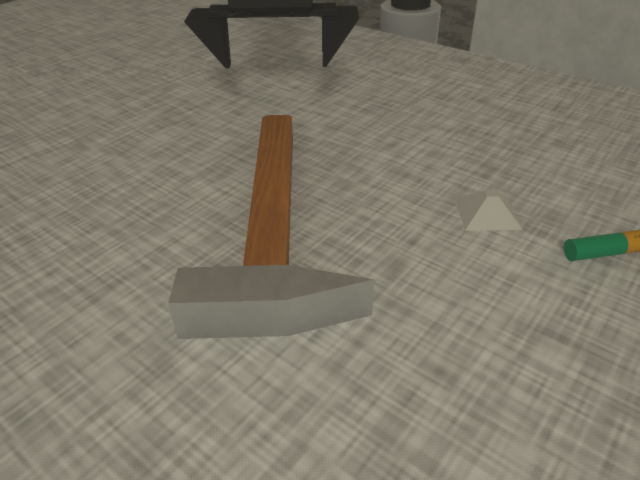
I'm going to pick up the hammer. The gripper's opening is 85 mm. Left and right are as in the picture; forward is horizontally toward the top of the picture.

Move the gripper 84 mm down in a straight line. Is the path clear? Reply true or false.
false
